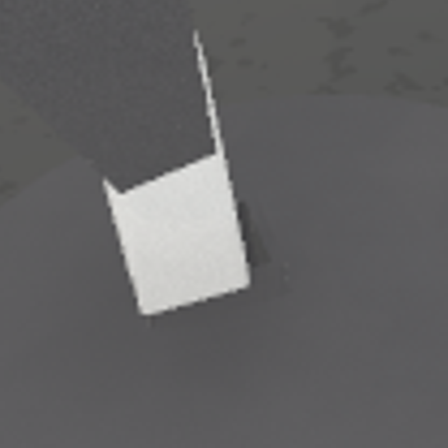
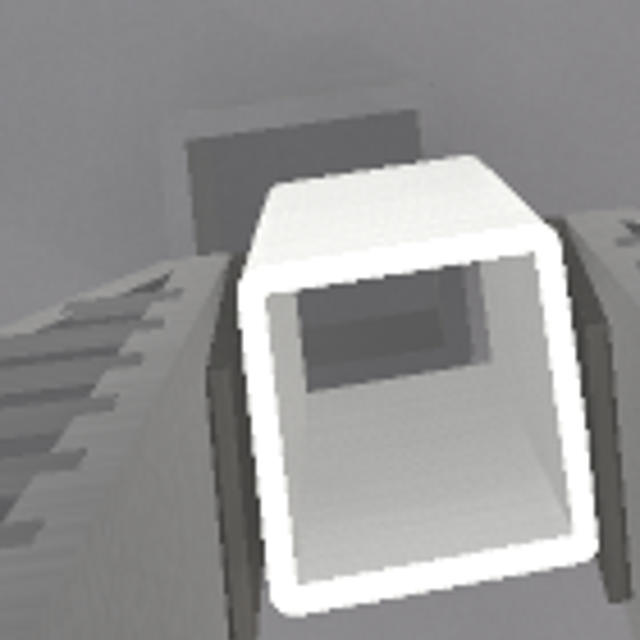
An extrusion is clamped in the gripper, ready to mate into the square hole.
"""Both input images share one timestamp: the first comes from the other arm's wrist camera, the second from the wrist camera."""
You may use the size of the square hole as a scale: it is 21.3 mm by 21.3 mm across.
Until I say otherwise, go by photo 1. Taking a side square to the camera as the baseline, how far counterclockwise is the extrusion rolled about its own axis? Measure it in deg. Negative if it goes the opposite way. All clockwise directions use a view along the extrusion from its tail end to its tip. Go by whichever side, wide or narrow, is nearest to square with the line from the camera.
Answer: +3
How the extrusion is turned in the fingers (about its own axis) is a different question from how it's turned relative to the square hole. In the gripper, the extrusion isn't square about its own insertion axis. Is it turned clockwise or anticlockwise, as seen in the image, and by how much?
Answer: anticlockwise, 2°
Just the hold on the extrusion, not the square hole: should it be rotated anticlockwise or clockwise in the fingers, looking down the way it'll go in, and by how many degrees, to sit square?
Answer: Clockwise, 2°
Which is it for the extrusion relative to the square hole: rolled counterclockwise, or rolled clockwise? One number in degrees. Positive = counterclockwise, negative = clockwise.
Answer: 0
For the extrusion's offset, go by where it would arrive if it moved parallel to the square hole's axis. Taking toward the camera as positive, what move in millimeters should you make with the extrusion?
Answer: -6.5 mm
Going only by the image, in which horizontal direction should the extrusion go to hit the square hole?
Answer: Rightward
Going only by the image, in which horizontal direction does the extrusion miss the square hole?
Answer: Leftward
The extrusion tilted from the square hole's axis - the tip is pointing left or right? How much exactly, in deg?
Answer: Right, 1°
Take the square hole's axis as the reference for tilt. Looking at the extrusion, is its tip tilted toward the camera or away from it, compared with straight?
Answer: away
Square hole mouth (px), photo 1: x=202, y=245
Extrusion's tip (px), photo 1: x=185, y=267
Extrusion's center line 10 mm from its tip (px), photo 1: x=175, y=224
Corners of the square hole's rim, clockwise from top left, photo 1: x=136, y=229, x=244, y=200, x=271, y=262, x=156, y=293
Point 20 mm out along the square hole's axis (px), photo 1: x=182, y=154
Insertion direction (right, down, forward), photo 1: [0.14, 0.79, 0.59]
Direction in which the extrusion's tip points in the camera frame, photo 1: [0.15, 0.77, 0.62]
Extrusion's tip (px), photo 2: x=388, y=281
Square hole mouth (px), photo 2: x=314, y=243
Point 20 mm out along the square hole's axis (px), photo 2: x=303, y=277
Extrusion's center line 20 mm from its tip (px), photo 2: x=398, y=324
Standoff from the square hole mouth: 0.6 mm
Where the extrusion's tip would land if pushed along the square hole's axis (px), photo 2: x=388, y=280
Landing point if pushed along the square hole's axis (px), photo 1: x=186, y=270
